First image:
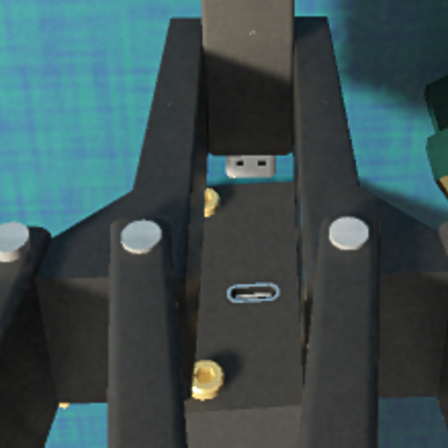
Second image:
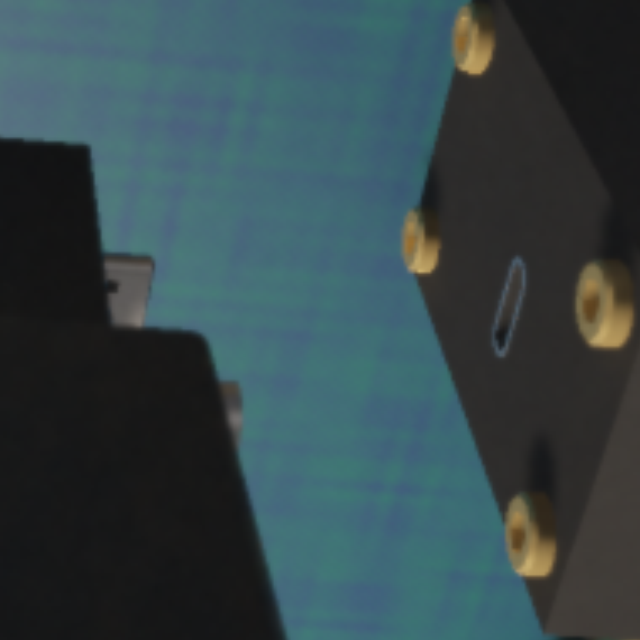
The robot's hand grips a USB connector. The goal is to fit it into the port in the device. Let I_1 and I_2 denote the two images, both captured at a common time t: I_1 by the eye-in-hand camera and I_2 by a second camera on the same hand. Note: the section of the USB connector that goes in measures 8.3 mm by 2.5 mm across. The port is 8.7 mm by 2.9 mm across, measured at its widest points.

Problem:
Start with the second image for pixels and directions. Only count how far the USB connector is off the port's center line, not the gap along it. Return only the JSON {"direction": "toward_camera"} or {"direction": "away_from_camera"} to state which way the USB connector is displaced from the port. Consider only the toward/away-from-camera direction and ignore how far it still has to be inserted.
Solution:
{"direction": "toward_camera"}
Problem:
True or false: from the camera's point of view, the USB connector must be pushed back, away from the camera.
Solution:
True
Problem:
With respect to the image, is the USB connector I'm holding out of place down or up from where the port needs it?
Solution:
down
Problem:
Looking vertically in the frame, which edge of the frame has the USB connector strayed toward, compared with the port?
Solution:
The bottom edge
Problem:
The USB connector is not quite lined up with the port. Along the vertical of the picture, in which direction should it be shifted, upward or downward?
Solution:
Upward
